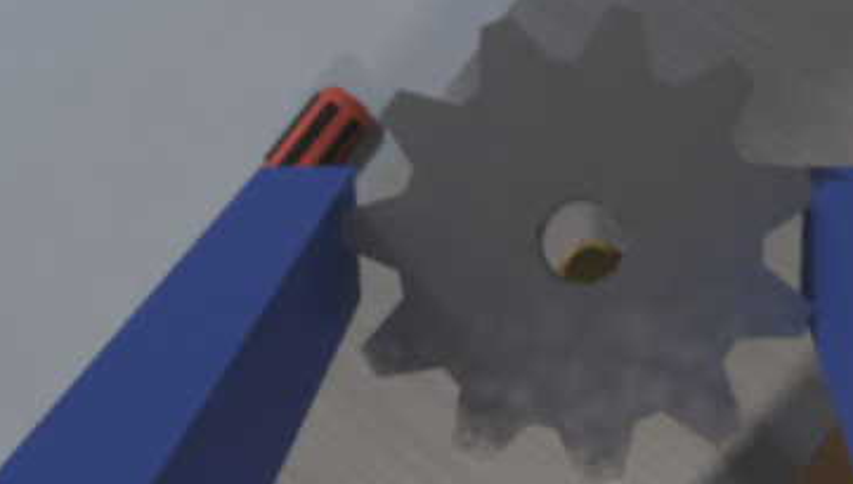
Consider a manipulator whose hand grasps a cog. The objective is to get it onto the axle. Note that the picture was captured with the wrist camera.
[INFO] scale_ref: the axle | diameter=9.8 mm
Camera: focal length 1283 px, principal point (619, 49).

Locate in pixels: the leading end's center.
(584, 242)
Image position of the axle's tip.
(591, 274)
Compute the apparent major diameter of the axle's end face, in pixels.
56 px
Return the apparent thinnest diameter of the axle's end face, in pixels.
54 px
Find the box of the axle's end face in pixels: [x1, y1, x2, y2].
[564, 246, 619, 302]
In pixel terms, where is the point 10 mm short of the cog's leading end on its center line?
(581, 241)
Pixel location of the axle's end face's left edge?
(564, 274)
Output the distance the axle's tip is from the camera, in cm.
17.5 cm
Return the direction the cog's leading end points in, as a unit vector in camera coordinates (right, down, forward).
[0.00, 0.16, 0.99]
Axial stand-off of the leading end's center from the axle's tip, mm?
Can't tell exactly from nearly end-on: probably 0 to 18 mm. A look from the side would help.
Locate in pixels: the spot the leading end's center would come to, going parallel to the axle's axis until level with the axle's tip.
(591, 252)
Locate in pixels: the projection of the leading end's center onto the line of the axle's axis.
(583, 265)
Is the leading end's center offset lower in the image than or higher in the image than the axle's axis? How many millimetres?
higher, 3.0 mm
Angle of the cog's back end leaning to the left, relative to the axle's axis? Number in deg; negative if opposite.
-5.7
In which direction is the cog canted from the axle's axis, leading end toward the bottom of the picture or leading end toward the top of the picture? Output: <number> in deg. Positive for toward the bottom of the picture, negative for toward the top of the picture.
-9.2
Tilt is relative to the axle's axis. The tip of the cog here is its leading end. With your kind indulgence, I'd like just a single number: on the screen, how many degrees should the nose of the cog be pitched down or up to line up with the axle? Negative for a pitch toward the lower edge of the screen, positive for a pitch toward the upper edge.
-9.2°
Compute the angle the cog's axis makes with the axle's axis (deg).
10.9°
